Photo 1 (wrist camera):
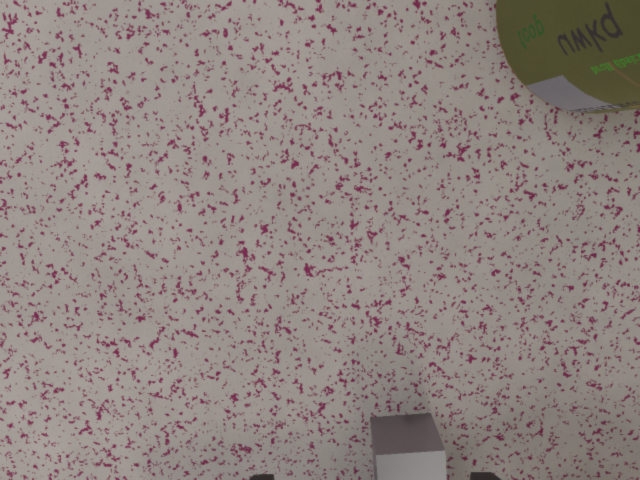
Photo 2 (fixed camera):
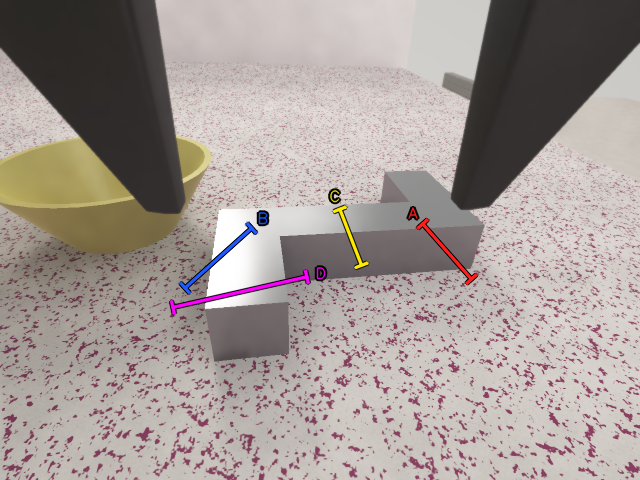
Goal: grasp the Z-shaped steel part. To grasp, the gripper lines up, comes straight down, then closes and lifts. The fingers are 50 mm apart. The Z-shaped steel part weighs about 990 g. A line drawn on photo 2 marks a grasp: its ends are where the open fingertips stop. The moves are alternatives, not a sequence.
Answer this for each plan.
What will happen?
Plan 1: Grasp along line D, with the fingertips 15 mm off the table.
It slips out as the fingers close.
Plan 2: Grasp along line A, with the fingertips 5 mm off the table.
A finger hits the Z-shaped steel part on the way in.
